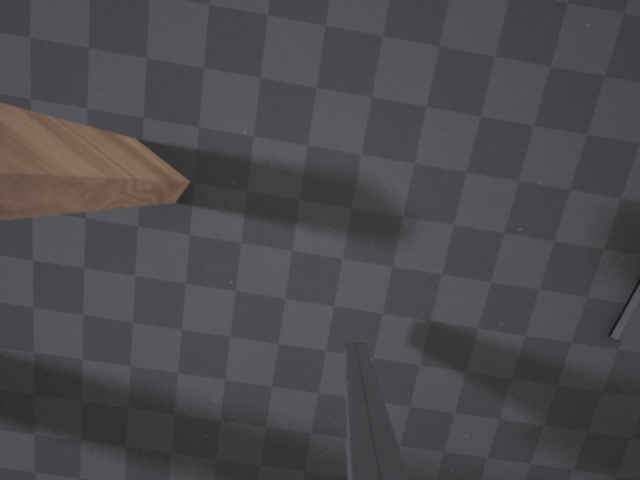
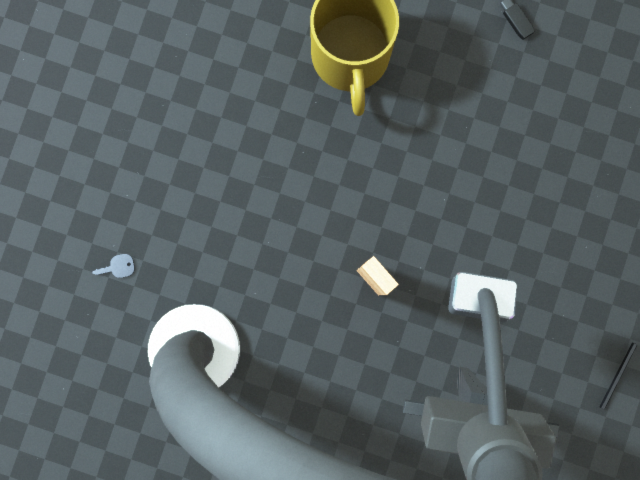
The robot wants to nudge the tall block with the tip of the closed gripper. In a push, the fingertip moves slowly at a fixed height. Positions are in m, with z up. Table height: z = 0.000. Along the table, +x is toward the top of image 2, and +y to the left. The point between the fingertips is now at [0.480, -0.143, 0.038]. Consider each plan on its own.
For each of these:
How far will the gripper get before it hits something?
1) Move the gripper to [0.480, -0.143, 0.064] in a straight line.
All the way
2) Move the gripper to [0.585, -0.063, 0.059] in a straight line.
About 0.105 m
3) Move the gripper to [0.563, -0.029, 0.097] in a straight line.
All the way
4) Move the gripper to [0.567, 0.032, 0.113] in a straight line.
All the way
